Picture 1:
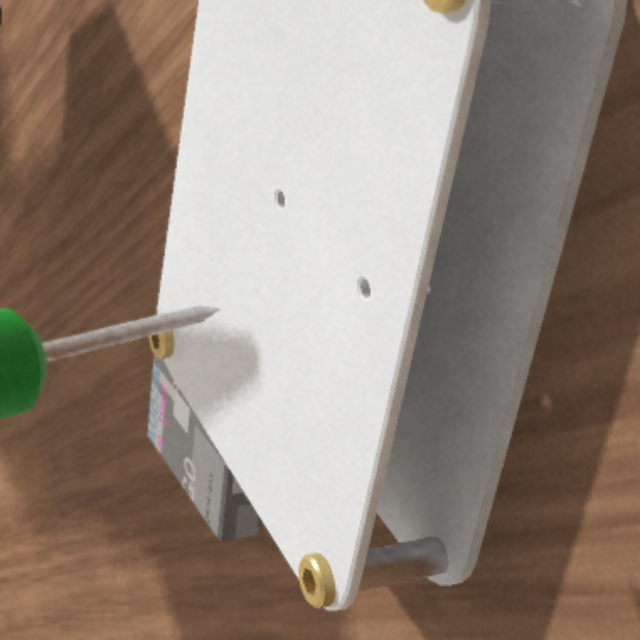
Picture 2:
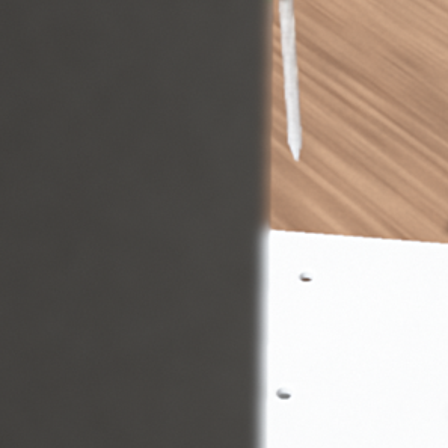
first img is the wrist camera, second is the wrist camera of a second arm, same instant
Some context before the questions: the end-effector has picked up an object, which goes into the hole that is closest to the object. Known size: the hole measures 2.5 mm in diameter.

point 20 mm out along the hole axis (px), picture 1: [219, 306]
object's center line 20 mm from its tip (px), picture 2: [288, 31]
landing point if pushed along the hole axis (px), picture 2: [299, 263]
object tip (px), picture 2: [296, 160]

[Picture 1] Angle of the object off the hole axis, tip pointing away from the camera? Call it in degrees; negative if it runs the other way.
15
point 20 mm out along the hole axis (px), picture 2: [304, 179]
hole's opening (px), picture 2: [306, 275]
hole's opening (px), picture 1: [363, 289]
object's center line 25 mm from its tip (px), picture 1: [40, 353]

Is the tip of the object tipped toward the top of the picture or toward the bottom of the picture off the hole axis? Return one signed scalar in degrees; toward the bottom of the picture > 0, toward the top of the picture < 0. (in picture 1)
-5

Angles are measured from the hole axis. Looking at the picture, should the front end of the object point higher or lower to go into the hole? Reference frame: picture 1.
lower
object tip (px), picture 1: [218, 309]

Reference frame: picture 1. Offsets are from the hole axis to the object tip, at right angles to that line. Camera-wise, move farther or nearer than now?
Farther

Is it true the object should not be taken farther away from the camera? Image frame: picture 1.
No
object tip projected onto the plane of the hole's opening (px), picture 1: [375, 290]
